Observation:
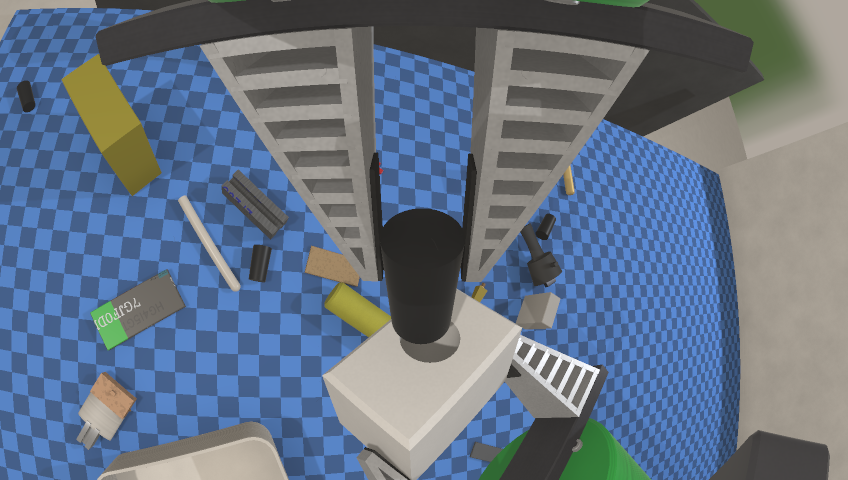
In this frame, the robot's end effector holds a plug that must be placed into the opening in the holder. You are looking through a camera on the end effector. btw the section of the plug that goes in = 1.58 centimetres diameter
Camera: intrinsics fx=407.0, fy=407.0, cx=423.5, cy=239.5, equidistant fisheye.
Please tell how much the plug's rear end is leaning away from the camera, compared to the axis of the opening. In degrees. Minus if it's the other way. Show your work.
Leading end at (421, 318)
20 mm back along its center line: (421, 267)
If it were straight, that would be at (421, 260)
The difference has a component of 7.0 px nearer to the camera
At about 3.18 px/mm, that's 7.0 / 3.18 = 2.2 mm
Its rear end leans asin(2.2 / 20) = 6° that way, so its leading end points further from the camera
So: -6
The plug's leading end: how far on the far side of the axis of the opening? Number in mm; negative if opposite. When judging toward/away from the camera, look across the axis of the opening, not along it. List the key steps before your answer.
Leading end at (421, 318), opening at (430, 337)
Gap along the axis ≈ 8.1 mm
Pushed straight in, it lands at (420, 337)
Its miss has a component of 0.2 px nearer to the camera
Scale that way ≈ 2.99 px/mm
Offset = 0.2 / 2.99 = 0.1 mm
So: -0.1
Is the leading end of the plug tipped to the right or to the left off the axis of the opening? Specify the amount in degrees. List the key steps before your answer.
Leading end at (421, 318)
20 mm back along its center line: (421, 267)
If it were straight, that would be at (421, 260)
The difference has a component of 0.6 px to the right
At about 4.64 px/mm, that's 0.6 / 4.64 = 0.1 mm
Its rear end leans asin(0.1 / 20) = 0° that way
So: 0 degrees
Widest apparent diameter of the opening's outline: 61 px
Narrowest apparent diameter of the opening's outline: 48 px
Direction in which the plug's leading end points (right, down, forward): [-0.01, 0.69, 0.72]
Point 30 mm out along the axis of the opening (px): (432, 253)
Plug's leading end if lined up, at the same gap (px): (430, 318)
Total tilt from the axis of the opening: 6 degrees
